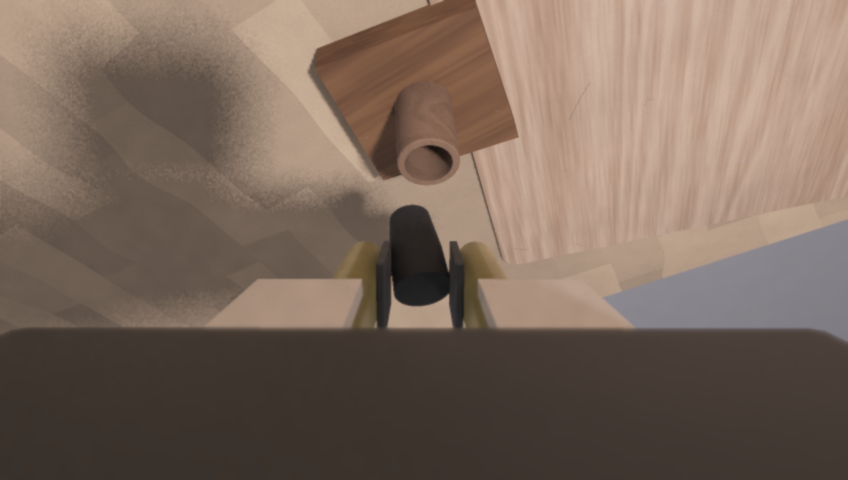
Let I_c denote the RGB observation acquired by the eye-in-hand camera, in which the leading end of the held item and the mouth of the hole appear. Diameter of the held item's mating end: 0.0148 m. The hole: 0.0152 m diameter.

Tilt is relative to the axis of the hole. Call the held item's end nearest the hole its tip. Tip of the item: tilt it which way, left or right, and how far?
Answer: 5.7° to the right

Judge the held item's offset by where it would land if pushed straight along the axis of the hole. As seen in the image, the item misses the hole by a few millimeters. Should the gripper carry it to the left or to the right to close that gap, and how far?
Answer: To the right, 7 mm

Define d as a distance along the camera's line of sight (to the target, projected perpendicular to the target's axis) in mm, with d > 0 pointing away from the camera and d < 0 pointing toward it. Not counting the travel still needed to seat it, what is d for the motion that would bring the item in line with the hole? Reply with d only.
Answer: -2
